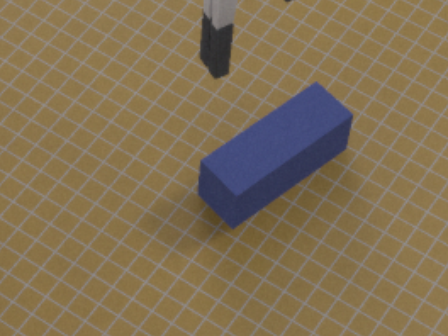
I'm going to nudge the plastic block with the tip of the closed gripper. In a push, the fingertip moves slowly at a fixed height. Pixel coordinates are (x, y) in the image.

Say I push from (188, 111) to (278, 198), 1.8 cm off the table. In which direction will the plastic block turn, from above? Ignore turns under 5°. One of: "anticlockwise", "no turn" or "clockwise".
anticlockwise
